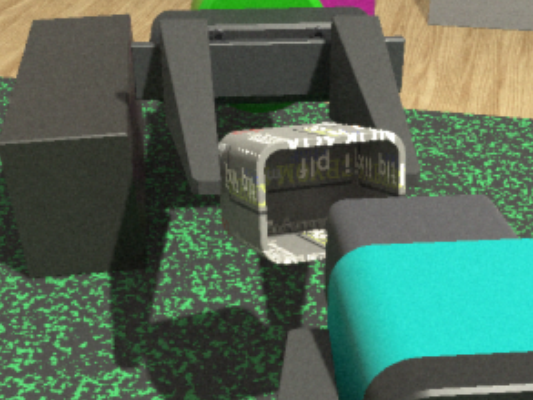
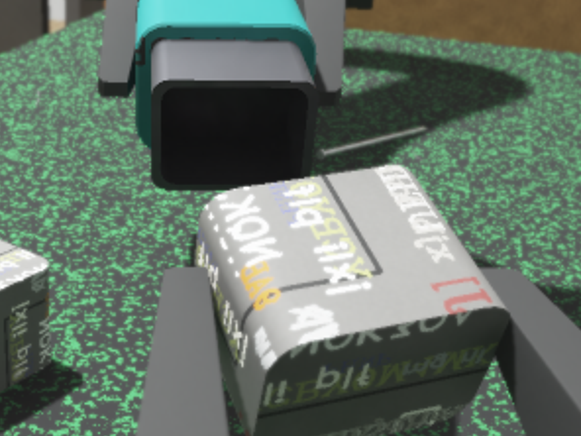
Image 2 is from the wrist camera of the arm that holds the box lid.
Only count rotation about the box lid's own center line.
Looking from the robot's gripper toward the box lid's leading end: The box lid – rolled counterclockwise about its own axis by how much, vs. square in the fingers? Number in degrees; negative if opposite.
-2.0
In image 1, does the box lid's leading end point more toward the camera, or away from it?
toward
